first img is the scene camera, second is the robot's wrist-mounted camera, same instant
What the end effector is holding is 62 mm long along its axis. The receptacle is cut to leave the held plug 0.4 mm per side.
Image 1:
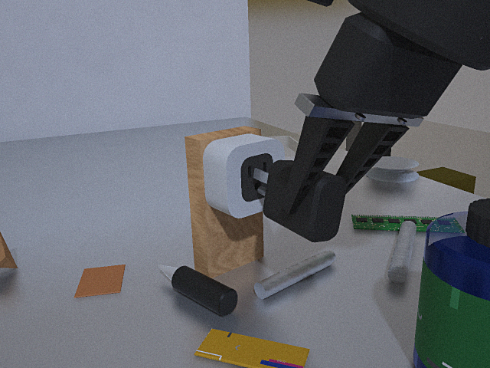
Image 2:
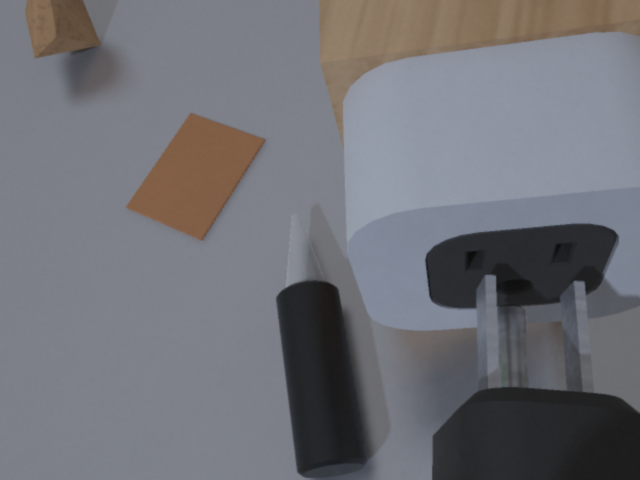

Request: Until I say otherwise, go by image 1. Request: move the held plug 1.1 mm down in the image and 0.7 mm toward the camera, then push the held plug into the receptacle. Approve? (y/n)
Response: No. That move goes the wrong way. Swing the held plug's back end 4° up in the image and 4° away from the camera, pivoting on its tip. Roll it 11° counterclockwise, as seen from its back end. Move the held plug 1.1 mm up in the image and 0.7 mm toward the camera. Then guide it straight in.

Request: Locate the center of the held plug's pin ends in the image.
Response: (261, 180)

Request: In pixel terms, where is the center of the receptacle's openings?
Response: (257, 177)

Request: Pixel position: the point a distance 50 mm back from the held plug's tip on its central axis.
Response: (314, 204)

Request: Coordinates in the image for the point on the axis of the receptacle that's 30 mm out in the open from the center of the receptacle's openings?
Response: (290, 188)

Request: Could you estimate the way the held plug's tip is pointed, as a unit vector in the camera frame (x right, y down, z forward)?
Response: [-0.55, -0.26, 0.79]

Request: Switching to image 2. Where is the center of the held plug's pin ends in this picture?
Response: (519, 295)

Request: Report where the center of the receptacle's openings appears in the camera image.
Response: (516, 272)

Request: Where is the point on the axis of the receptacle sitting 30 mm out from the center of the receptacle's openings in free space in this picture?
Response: (546, 472)

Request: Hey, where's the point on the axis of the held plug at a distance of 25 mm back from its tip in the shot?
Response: (527, 462)

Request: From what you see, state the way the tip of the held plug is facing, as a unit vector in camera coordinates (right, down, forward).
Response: [0.08, -0.91, 0.41]

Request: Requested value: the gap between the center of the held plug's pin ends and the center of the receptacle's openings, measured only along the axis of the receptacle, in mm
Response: 3.4 mm

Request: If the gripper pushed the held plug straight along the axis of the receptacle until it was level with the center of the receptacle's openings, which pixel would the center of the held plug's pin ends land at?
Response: (516, 275)

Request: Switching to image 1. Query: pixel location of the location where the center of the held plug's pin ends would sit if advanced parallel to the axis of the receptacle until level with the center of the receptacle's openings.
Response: (258, 179)

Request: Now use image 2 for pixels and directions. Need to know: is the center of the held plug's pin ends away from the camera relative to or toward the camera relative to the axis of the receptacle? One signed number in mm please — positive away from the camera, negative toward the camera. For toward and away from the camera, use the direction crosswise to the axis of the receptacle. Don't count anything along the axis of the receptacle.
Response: 1.3

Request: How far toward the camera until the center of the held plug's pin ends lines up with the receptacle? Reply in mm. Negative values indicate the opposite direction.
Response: 1.3

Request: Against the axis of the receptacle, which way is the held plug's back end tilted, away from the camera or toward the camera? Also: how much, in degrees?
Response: Away, 1°

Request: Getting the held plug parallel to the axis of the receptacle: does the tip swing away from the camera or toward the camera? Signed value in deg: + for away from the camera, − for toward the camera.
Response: 1
